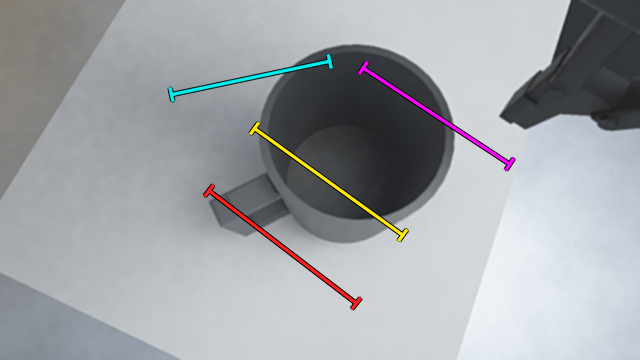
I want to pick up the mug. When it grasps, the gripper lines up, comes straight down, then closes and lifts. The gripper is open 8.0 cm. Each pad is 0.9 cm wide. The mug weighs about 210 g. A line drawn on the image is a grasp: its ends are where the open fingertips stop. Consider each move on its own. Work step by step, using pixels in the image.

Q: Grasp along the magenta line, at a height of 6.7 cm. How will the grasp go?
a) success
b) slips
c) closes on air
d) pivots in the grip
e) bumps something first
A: Open fingertips: (363, 67) and (509, 164)
Way in: a finger hits the mug at (357, 44).
Answer: e

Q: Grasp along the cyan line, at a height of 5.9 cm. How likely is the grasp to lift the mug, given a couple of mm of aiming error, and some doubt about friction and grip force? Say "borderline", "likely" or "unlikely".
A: Open fingertips: (171, 94) and (329, 61)
Way in: clear.
Between the pads: nothing. They close 0.6 cm to the side of it.
Answer: unlikely
